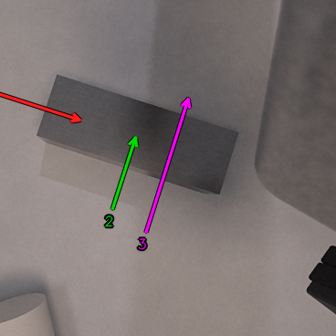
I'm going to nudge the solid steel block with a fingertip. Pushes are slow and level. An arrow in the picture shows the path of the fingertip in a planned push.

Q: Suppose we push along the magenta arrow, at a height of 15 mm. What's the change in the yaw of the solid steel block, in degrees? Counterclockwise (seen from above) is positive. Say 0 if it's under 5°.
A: 56
